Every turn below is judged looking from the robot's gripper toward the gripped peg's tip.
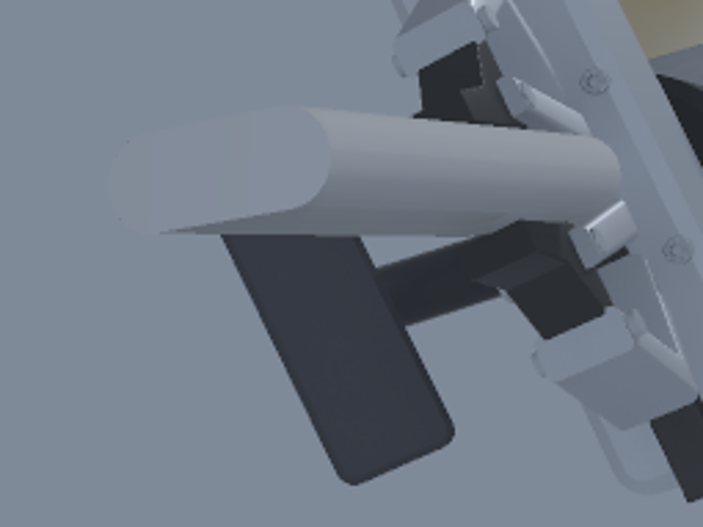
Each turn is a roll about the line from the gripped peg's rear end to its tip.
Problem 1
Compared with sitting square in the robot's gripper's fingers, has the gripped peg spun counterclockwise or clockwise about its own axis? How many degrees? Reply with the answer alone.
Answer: 17° counterclockwise
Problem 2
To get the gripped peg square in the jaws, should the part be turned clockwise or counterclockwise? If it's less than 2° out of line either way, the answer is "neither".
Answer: clockwise
